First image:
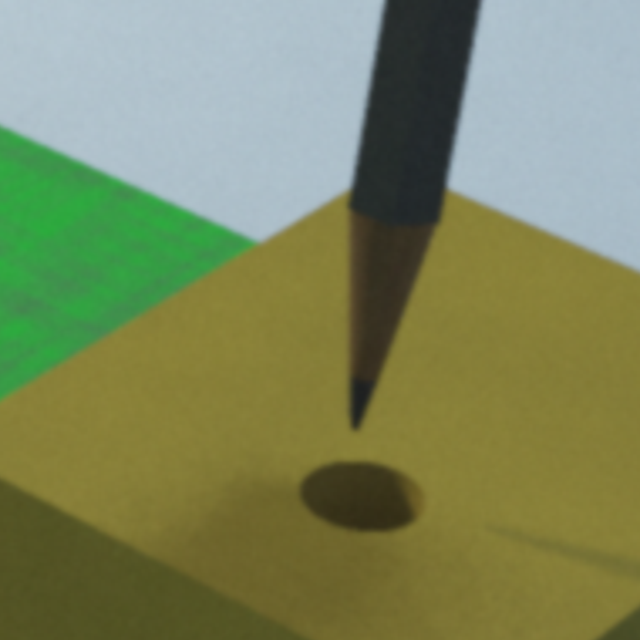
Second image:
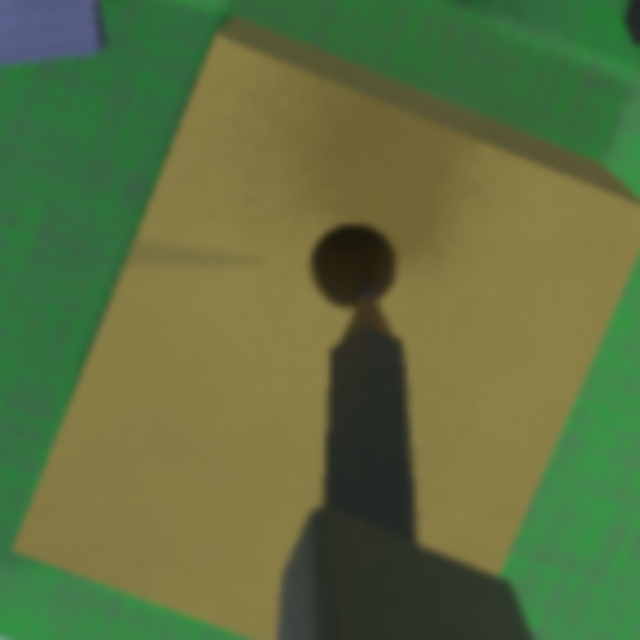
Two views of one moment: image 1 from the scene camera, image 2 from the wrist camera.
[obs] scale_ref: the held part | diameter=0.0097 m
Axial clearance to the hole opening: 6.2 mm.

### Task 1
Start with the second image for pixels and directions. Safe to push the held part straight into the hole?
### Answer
No. Tilt the held part's rear end 7.8° toward the top of the picture, pivoting on its leading end. Shift the held part 1.8 mm to the left and 1.6 mm toward the top of the picture. Then push it straight in.
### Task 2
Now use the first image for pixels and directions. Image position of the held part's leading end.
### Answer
[354, 428]
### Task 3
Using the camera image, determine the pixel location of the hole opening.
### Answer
[362, 496]
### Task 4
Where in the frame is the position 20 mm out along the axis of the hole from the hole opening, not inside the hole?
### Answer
[387, 316]
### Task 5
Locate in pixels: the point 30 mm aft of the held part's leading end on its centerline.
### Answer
[408, 132]
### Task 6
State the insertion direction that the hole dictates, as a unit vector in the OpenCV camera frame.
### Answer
[0.00, 0.82, 0.57]
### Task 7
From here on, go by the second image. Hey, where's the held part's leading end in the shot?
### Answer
[368, 289]
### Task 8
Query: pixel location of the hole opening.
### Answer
[353, 266]
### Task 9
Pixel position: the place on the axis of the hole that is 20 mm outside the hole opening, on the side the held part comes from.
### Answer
[355, 304]
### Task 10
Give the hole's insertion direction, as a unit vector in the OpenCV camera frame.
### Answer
[-0.03, -0.13, 0.99]
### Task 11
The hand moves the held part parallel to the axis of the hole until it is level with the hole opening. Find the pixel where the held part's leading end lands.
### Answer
[367, 278]
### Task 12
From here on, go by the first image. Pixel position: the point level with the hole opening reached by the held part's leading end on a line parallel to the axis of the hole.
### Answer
[347, 482]
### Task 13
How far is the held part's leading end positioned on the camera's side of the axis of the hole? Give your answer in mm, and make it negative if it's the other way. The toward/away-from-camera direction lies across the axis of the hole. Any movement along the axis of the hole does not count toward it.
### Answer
-1.9
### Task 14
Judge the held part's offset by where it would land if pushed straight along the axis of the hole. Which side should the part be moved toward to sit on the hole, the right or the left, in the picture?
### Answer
right
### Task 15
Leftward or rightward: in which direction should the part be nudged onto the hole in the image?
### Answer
Rightward
